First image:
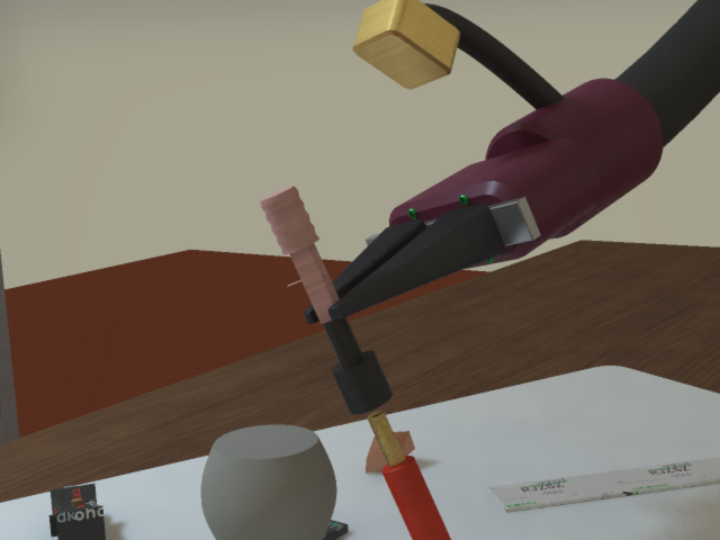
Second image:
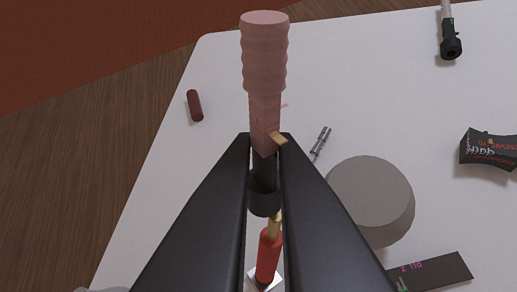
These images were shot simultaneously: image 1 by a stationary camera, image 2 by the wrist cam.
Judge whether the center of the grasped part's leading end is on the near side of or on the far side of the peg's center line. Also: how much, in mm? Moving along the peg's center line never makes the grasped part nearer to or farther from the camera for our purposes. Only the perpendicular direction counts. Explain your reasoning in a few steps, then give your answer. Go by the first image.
The first image: leading end at (371, 403), peg at (375, 413)
The second image: leading end at (264, 202), peg at (275, 216)
Let g be the gap along the axis, d the offset away from the first image's camera, and s the offset to the right in the first image
s ≈ 0.5 mm
In the first image it looks 4.4 mm out along the axis: 0.98 g + 0.2 d = 4.4
In the second image it looks -7.4 mm across the axis (right is positive): 0.9 d - 0.43 s = -7.4
Solving: g = 6.1 mm, d = -8.0 mm
Answer: 8.0 mm to the near side
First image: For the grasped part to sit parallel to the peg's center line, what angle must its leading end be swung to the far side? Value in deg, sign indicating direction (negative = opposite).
-5
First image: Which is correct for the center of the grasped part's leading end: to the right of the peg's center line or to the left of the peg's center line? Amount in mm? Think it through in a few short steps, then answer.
Leading end at (371, 403), peg at (375, 413)
Gap along the axis ≈ 6.1 mm
Pushed straight on, it lands at (377, 416)
Its miss has a component of 1.3 px right
Scale that way ≈ 2.41 px/mm
Offset = 1.3 / 2.41 = 0.5 mm
Answer: 0.5 mm right
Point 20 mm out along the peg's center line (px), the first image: (355, 370)
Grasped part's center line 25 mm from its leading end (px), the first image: (347, 349)
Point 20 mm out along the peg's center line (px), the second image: (279, 194)
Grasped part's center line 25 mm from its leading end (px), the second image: (264, 171)
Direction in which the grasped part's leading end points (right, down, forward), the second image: [0.00, 0.75, 0.66]
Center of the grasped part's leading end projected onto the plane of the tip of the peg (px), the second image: (263, 209)
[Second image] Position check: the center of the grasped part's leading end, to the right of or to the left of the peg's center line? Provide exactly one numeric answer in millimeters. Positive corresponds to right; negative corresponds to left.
-7.3
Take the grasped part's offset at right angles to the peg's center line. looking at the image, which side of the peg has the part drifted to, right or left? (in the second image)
left
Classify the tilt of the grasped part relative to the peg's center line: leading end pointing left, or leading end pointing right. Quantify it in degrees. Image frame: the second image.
4° right
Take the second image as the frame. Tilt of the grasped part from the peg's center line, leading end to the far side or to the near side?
Near side
